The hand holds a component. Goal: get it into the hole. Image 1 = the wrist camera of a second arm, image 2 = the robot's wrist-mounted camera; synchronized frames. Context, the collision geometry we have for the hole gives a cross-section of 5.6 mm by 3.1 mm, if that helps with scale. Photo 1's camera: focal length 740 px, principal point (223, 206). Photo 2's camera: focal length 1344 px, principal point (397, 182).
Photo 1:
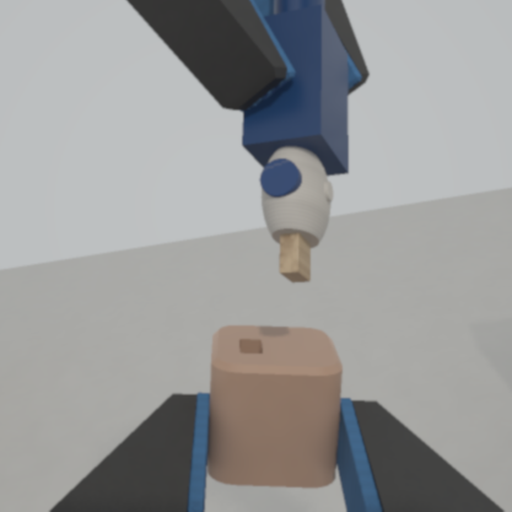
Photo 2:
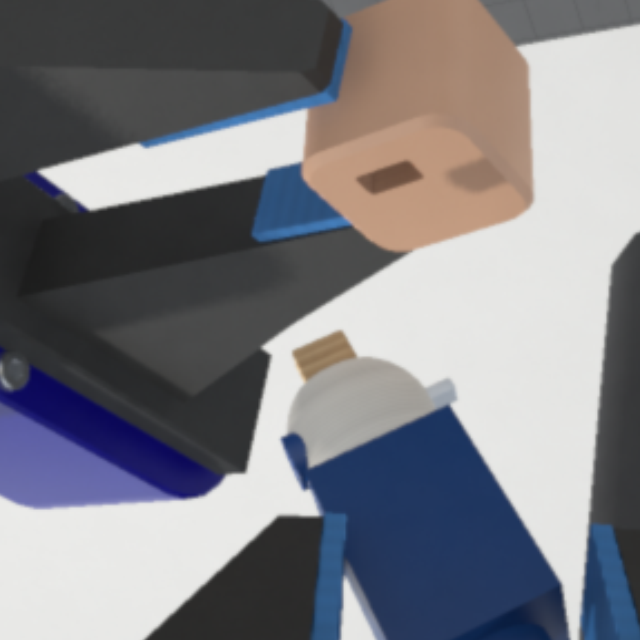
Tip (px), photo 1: (295, 277)
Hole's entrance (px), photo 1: (250, 346)
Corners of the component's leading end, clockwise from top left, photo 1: (278, 272), (297, 271), (310, 282), (292, 283)
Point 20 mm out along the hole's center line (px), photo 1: (257, 199)
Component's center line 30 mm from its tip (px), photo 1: (298, 59)
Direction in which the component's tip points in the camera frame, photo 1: [-0.05, 0.94, -0.34]
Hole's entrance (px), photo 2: (389, 177)
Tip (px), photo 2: (318, 348)
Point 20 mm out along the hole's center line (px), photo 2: (381, 381)
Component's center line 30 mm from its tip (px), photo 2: (469, 622)
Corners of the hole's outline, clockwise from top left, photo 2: (353, 178), (408, 159), (426, 177), (372, 195)
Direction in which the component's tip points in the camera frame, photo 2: [-0.40, -0.57, 0.72]
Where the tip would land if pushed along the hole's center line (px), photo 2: (327, 232)
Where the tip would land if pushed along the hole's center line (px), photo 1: (289, 374)
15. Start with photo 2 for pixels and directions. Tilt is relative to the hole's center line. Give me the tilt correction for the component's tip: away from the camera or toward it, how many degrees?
Toward the camera, 17°
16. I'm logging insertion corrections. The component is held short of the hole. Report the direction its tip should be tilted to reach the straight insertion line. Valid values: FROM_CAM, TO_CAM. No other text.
TO_CAM
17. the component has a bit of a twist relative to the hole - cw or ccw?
cw
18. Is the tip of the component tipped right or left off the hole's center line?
Left
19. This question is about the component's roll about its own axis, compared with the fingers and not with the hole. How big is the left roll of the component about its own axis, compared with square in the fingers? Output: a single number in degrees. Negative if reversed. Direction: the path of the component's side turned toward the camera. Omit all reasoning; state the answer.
13
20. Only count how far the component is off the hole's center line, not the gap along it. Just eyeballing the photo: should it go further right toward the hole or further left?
It should go further right.
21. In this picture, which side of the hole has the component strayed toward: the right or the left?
It has strayed toward the left.
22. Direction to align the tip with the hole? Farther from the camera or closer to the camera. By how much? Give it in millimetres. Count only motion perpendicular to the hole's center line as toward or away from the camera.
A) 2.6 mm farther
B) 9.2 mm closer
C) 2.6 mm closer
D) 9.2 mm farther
B
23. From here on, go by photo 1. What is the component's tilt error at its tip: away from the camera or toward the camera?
The tip is off by 29° toward the camera.
